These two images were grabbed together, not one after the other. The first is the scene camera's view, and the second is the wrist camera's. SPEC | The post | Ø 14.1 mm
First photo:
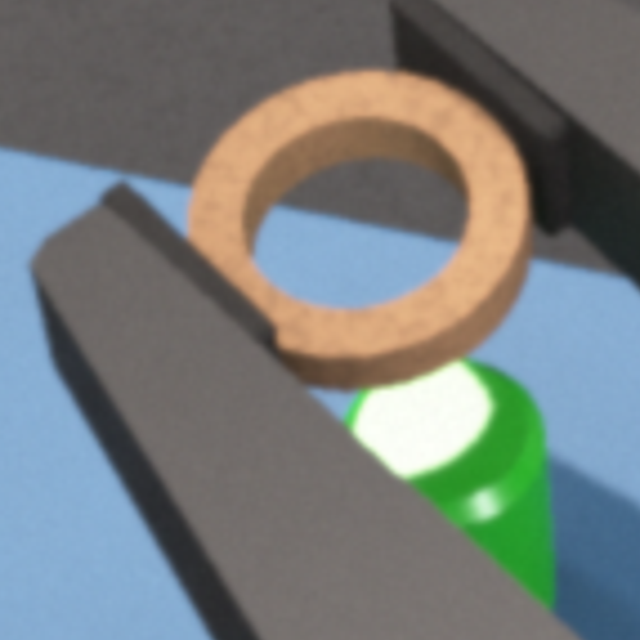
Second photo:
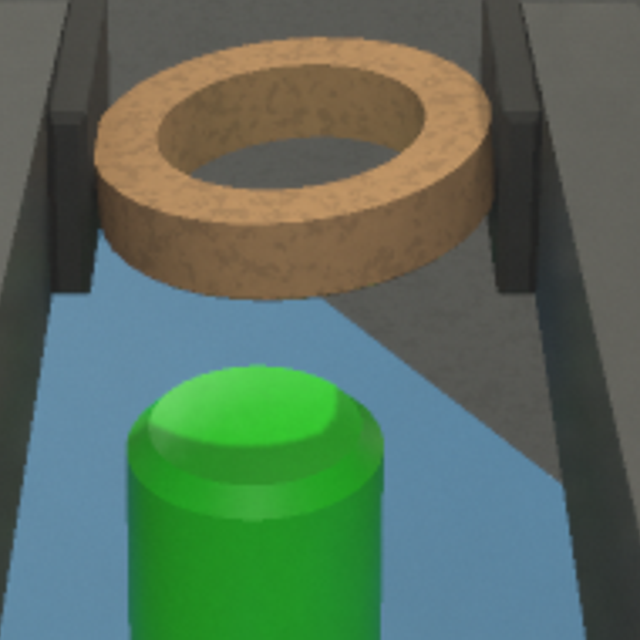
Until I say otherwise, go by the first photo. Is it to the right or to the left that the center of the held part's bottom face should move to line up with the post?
right
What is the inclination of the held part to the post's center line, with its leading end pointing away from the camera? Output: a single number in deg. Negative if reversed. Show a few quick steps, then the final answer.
If it were straight, the held part would be seen about 38° from end-on
It's seen about 35° from end-on
Its upper end leans 38 - 35 = 3° nearer to the camera, so its leading end points further from the camera
Answer: 3
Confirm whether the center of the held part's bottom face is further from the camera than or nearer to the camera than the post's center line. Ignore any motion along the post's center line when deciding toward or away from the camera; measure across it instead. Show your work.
The first photo: leading end at (366, 251), post at (441, 430)
The second photo: leading end at (298, 199), post at (255, 423)
Let g be the gap along the axis, d the offset away from the first photo's camera, and s the offset to the right in the first photo
s ≈ -3.7 mm
In the first photo it looks 12.4 mm out along the axis: 0.58 g + 0.82 d + 0.01 s = 12.4
In the second photo it looks 12.3 mm out along the axis: 0.84 g + 0.44 d - 0.31 s = 12.3
Solving: g = 8.5 mm, d = 9.2 mm
Answer: further
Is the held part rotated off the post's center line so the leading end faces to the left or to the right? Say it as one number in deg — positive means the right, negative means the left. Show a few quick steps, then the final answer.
Leading end at (366, 251)
10 mm back along its center line: (344, 166)
If it were straight, that would be at (355, 158)
The difference has a component of 11.0 px to the left
At about 15.39 px/mm, that's 11.0 / 15.39 = 0.7 mm
Its upper end leans asin(0.7 / 10) = 4° that way, so its leading end points to the right
Answer: 4
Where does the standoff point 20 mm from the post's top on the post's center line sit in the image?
(423, 250)
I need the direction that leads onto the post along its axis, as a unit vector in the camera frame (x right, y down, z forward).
[0.03, 0.54, 0.84]
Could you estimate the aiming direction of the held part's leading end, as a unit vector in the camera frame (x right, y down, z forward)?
[0.10, 0.48, 0.87]
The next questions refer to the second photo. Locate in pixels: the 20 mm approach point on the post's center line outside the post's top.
(255, 88)
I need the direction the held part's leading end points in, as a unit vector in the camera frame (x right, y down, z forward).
[0.08, 0.95, 0.29]
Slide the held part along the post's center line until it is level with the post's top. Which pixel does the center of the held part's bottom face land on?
(297, 328)
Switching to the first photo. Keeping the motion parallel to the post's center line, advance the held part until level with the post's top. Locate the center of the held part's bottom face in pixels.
(375, 325)
